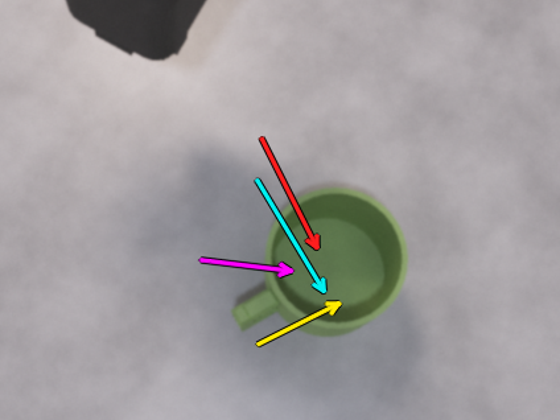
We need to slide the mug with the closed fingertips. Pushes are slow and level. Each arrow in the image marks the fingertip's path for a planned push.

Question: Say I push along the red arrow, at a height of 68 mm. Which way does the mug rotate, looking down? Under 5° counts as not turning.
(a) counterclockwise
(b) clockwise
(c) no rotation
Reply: c

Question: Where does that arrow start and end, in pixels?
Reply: From (261, 138) to (316, 247)
